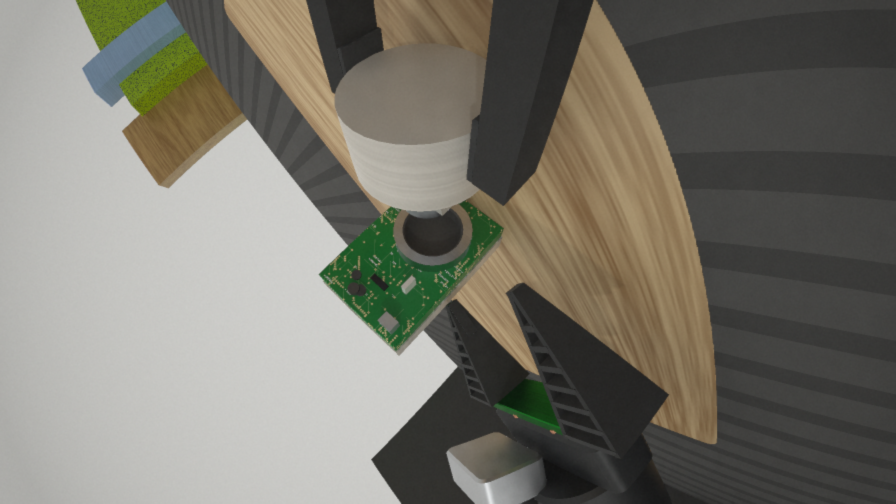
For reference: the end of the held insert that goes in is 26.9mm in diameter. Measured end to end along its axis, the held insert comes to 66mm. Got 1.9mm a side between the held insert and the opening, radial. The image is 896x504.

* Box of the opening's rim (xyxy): [404, 204, 461, 254]
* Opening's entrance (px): (432, 228)
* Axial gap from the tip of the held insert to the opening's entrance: 23.4 mm
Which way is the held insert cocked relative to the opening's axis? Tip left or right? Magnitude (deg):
1° right
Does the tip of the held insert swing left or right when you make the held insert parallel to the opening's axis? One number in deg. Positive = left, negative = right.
1
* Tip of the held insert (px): (427, 196)
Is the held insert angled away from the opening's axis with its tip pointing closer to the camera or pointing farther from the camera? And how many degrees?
1° closer
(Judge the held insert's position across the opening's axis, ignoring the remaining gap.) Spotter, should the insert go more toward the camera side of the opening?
Yes
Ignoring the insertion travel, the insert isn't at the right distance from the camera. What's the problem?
It's too far from the camera.
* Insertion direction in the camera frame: [-0.03, 0.42, 0.91]
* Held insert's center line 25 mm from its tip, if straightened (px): (426, 163)
